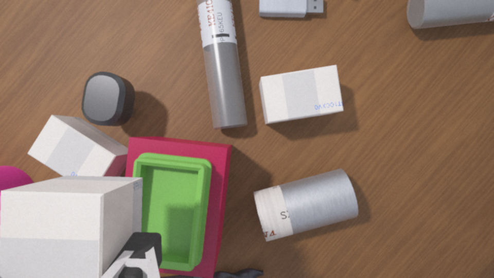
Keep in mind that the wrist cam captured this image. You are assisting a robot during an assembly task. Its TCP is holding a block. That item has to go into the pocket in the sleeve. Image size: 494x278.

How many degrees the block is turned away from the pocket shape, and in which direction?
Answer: 5° counterclockwise
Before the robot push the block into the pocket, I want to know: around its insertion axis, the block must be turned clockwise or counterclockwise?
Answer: Clockwise
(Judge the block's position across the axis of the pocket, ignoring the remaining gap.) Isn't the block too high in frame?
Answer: Yes
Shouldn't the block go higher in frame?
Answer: No
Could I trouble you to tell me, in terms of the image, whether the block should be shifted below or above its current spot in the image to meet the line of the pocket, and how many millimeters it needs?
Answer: Below, 1.4 mm
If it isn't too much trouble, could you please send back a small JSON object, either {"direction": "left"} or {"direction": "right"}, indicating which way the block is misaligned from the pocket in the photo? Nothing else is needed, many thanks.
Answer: {"direction": "left"}
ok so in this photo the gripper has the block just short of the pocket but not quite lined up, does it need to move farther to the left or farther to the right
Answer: farther to the right
